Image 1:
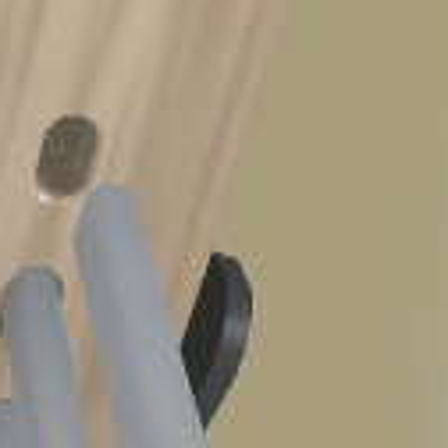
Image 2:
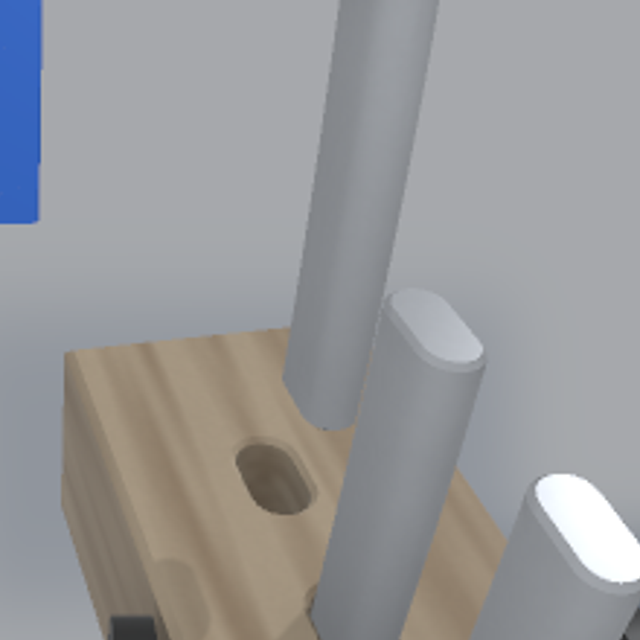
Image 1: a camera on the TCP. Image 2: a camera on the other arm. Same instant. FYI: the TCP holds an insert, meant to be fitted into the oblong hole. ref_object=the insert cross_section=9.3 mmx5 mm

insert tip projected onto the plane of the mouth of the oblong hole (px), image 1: x=89, y=171
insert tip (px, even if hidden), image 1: x=102, y=219

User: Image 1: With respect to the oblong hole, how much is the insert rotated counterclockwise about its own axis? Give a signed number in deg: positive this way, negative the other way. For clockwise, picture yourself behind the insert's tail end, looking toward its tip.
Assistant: -0.9
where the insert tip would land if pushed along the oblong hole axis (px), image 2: x=303, y=476
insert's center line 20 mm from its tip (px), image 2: x=356, y=195
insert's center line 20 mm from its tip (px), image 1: x=137, y=352
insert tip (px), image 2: x=318, y=400
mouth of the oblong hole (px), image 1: x=66, y=161
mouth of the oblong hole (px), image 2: x=273, y=474
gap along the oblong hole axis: 8.9 mm
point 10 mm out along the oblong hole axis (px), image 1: x=80, y=216

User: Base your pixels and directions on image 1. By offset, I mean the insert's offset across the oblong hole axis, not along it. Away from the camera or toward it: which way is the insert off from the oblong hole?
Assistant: away

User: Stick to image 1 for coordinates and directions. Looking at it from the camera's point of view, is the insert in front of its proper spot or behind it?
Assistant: behind

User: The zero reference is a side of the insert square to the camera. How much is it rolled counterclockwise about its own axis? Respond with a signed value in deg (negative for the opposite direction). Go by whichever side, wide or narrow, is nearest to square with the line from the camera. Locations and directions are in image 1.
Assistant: -26.3
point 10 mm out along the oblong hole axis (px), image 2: x=289, y=387
